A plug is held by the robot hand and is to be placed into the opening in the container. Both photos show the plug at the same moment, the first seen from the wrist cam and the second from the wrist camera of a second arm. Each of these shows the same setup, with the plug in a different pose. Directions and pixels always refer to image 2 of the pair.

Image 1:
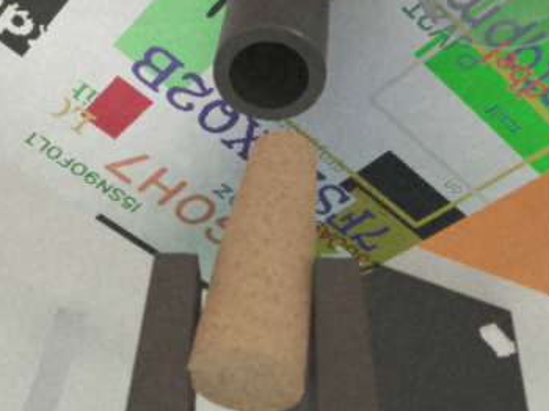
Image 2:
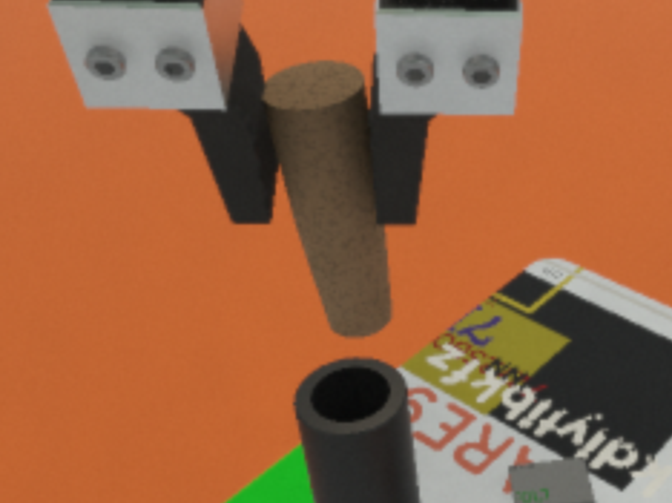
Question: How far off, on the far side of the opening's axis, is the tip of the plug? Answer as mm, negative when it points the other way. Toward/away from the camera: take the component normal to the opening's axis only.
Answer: -3
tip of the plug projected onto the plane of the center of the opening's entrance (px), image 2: (372, 399)
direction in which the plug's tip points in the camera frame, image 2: [0.06, 0.79, 0.61]

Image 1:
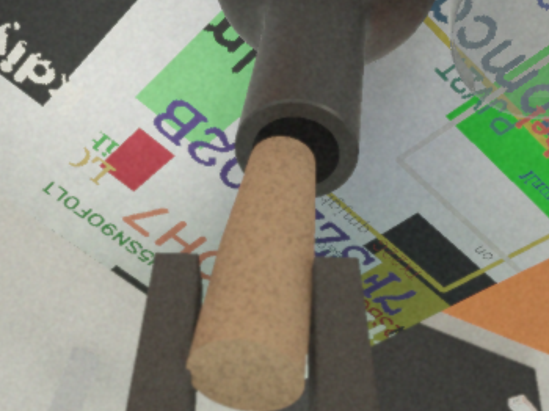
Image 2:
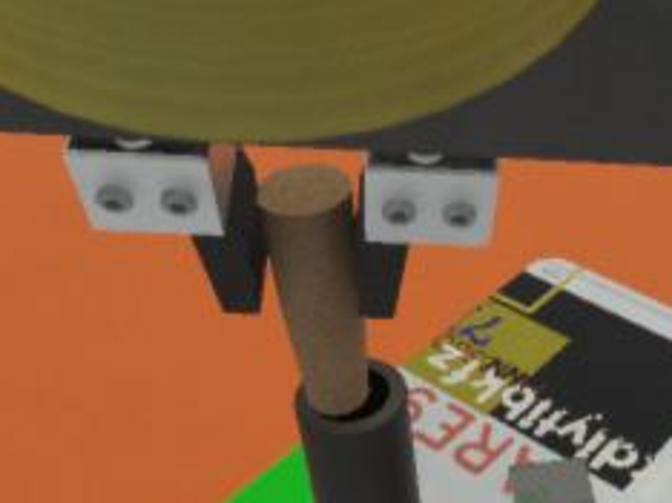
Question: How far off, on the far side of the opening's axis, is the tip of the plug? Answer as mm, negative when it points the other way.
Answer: -1
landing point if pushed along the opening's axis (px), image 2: (339, 399)
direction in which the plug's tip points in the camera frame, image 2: [0.02, 0.79, 0.61]

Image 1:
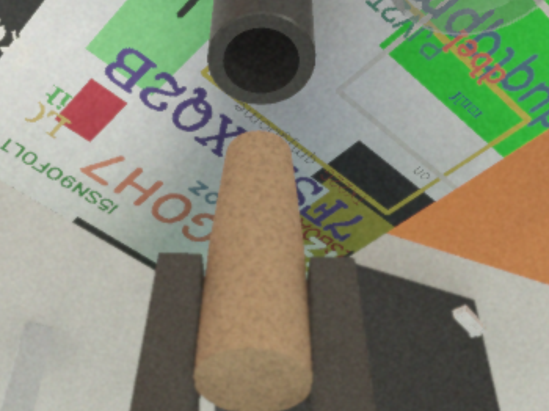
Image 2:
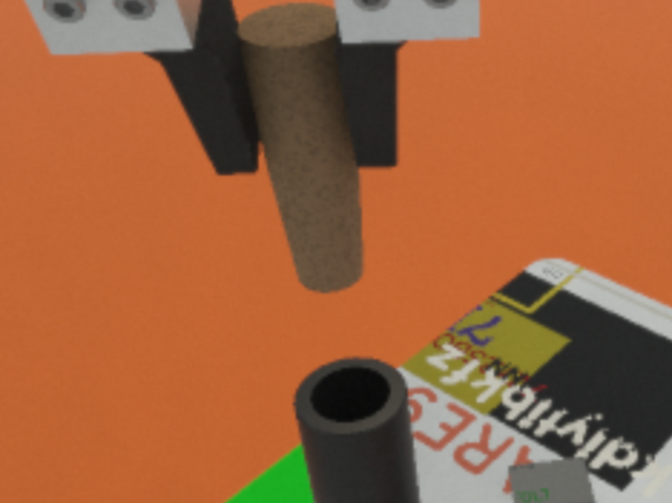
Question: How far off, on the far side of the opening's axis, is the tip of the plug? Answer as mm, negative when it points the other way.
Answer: 0
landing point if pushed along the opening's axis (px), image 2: (350, 393)
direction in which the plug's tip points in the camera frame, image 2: [0.02, 0.79, 0.61]

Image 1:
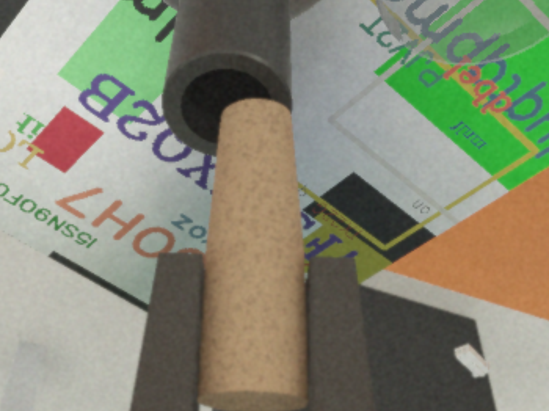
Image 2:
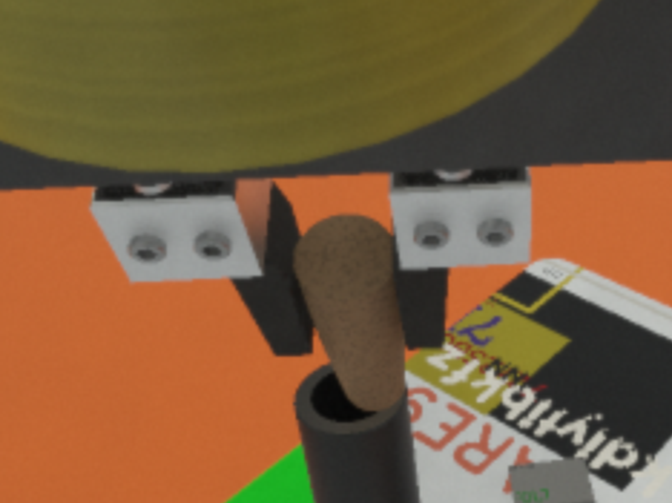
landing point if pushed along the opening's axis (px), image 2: (376, 392)
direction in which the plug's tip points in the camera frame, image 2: [-0.02, 0.51, 0.86]
